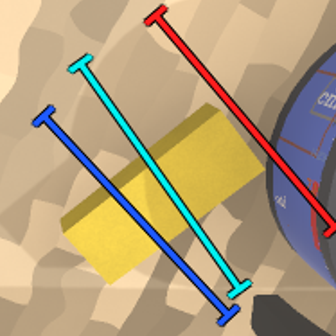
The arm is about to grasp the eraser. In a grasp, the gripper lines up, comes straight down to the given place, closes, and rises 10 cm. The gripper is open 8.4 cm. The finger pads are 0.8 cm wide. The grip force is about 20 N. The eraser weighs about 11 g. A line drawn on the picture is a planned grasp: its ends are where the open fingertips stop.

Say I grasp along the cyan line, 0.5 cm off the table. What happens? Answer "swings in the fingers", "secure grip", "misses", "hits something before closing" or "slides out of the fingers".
secure grip
